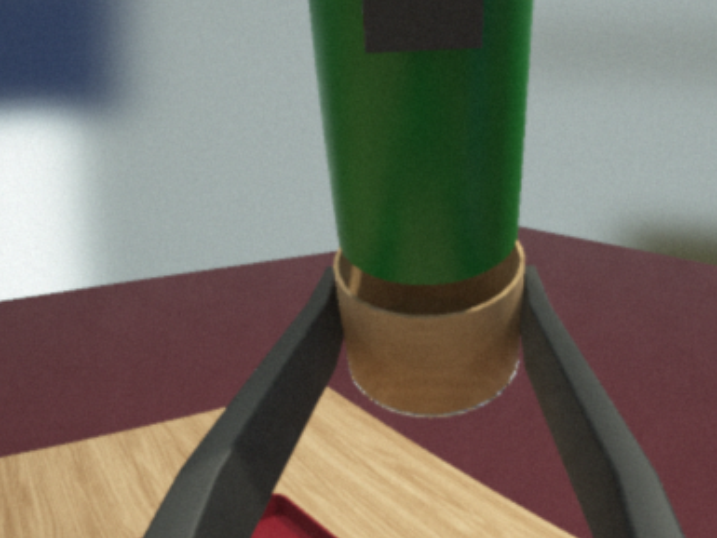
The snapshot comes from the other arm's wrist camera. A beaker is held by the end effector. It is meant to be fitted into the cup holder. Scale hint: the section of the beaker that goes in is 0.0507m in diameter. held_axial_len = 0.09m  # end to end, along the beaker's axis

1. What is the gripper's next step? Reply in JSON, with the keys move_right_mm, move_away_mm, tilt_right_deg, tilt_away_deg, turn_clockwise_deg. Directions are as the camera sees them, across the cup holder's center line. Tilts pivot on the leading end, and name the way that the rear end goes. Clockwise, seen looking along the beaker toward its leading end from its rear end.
{"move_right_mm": 0.0, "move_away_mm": 0.0, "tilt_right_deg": 0, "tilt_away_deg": 0, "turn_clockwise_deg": 0}
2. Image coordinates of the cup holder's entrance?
(428, 256)
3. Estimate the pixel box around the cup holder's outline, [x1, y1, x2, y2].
[338, 210, 520, 315]
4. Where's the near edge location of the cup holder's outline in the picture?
(431, 315)
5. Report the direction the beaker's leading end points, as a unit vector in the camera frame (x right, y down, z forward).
[-0.02, 0.83, 0.55]
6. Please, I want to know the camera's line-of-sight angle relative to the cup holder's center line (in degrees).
55 degrees
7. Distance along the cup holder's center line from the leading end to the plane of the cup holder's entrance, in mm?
9.2 mm
